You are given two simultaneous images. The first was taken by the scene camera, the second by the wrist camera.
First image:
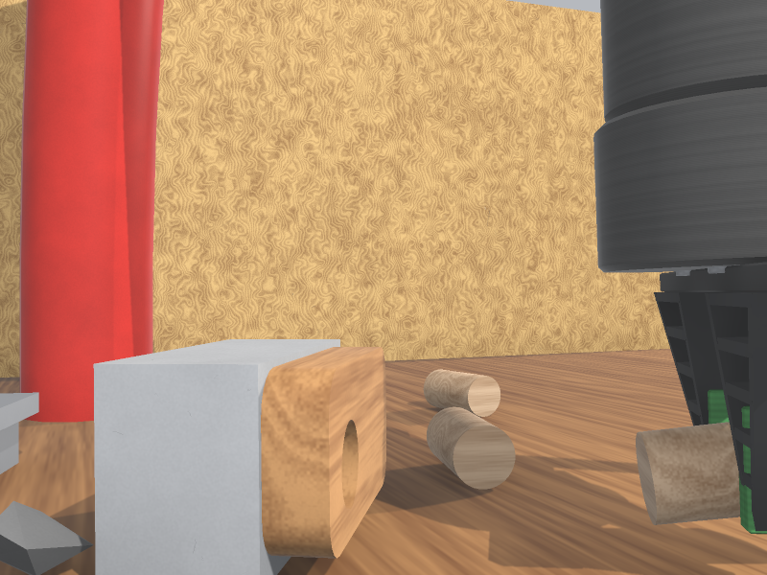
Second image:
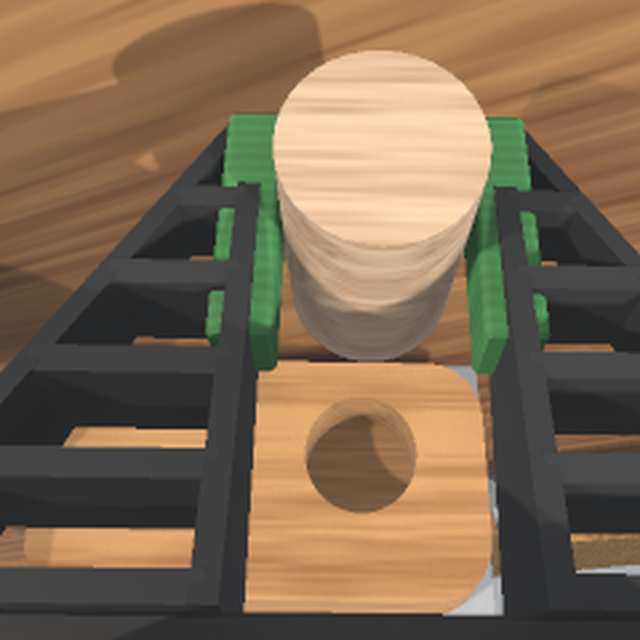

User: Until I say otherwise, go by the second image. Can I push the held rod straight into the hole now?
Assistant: Not yet. Tilt the held rod's back end 7° further from the camera, pivoting on its tip. Shift the held rod 0.7 mm to the right and 1.9 mm nearer to the camera. Then push it straight in.
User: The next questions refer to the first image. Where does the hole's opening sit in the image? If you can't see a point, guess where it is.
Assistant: (350, 464)
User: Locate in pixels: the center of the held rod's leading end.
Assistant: (645, 477)
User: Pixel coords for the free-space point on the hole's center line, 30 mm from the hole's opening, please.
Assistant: (463, 466)
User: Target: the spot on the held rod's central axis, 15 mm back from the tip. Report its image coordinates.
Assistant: (707, 471)
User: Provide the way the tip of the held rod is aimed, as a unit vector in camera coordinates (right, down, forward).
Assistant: [-0.98, 0.14, 0.14]
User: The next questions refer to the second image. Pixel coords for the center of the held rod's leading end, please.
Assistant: (369, 282)
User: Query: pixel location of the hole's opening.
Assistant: (361, 452)
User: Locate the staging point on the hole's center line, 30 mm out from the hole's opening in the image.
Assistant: (364, 403)
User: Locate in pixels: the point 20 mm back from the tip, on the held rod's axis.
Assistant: (374, 231)
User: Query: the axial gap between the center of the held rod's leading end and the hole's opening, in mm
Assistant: 75.9
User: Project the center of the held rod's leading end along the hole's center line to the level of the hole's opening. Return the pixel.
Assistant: (358, 443)
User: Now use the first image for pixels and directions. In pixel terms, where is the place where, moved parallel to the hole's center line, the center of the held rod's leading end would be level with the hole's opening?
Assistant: (350, 471)
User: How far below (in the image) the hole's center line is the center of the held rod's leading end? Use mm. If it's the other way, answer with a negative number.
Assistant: 1.8
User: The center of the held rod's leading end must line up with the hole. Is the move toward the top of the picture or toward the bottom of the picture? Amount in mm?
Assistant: 1.8 mm up
